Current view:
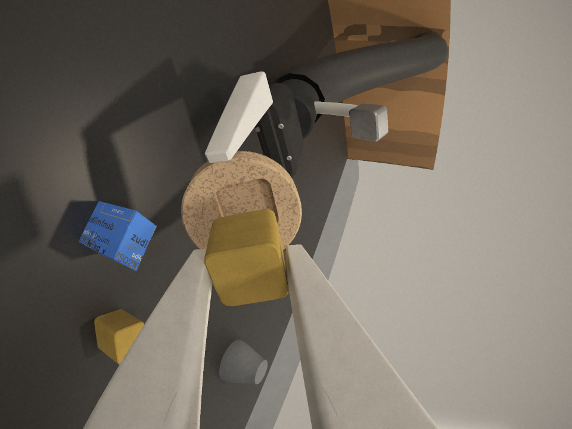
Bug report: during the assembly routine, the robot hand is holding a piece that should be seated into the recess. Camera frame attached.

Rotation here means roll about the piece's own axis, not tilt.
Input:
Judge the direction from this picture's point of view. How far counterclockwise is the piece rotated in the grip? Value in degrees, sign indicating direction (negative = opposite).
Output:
10

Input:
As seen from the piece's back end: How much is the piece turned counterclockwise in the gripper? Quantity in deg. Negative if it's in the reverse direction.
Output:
10

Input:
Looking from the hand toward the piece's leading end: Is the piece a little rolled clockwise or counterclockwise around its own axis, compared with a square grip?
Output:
Counterclockwise
